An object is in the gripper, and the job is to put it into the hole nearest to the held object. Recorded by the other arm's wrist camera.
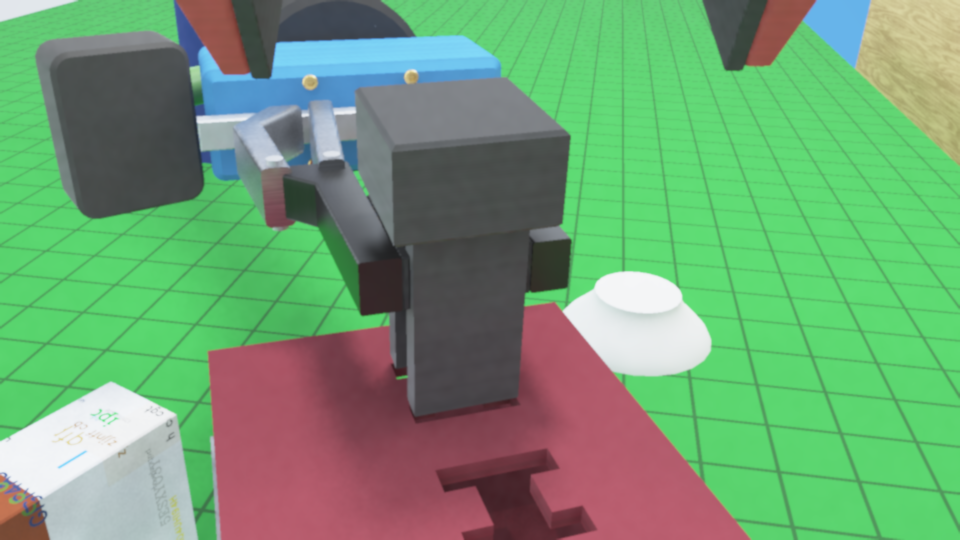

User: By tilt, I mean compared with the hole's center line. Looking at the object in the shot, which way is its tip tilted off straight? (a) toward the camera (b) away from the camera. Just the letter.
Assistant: b
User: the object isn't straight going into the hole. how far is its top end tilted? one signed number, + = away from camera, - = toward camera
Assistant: -4°
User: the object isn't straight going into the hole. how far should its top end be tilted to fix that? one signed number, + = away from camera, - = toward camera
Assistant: +4°
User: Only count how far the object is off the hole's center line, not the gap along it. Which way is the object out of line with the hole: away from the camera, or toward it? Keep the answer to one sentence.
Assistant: It is out of line away from the camera.
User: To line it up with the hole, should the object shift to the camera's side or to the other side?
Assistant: the camera's side
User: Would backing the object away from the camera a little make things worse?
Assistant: Yes
